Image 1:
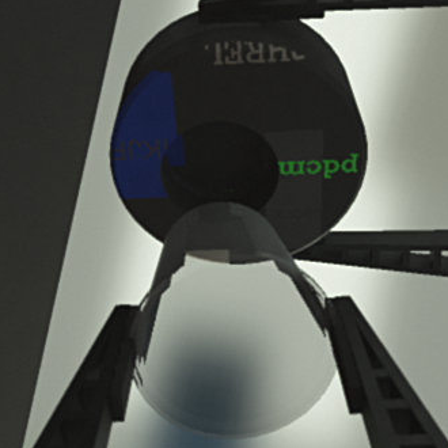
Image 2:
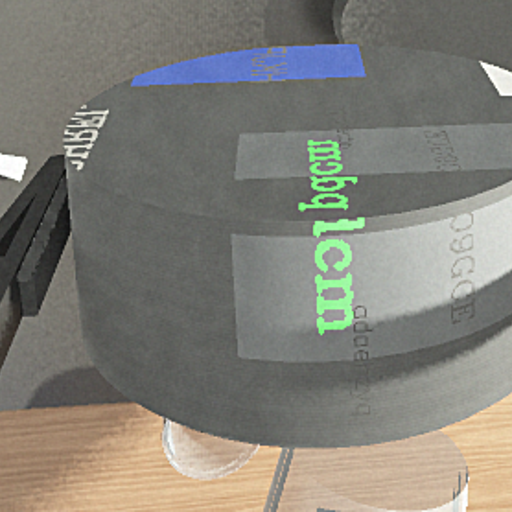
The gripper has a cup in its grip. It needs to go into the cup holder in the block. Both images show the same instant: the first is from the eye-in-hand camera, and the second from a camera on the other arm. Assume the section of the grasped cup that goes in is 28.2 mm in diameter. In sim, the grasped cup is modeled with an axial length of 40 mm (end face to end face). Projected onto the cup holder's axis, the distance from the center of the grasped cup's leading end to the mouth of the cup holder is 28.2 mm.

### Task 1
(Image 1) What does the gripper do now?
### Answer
Tilt the cup's rear end 3.8 degrees to the left and 12.0 degrees further from the camera, pivoting on its leading end. Move the cup 5.8 mm nearer to the camera. Then push it straight in.
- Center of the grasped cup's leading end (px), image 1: x=221, y=257
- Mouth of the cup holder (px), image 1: x=219, y=174
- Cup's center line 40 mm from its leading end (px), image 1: x=235, y=350
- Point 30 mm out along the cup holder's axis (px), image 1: x=219, y=242
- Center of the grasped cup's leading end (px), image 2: x=377, y=450
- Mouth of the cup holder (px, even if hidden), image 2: x=333, y=283
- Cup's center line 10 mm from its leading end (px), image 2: x=366, y=510
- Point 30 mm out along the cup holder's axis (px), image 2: x=339, y=461
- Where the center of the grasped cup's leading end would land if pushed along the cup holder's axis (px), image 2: x=372, y=282
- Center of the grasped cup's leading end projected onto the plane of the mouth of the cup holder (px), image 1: x=221, y=192
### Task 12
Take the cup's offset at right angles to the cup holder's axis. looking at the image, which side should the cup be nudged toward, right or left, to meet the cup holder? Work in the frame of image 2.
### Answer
left
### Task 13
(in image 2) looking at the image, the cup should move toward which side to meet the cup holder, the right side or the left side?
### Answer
the left side
